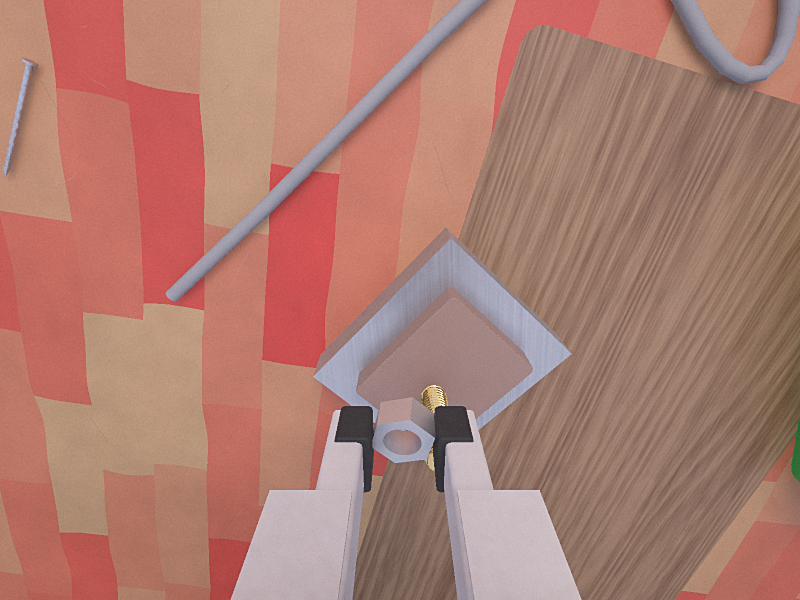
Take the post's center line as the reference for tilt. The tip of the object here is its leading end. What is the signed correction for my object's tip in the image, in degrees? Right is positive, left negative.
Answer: -6°

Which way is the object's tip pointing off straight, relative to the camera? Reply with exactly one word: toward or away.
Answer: toward

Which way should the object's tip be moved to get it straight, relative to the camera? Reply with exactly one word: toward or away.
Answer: away

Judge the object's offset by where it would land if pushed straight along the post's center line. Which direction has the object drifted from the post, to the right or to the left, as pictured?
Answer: It has drifted to the left.

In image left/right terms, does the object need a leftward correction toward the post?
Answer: No

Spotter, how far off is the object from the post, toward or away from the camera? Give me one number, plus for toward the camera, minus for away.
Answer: +25.0 mm

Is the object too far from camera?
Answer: No

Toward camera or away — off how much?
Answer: 25.0 mm toward the camera.
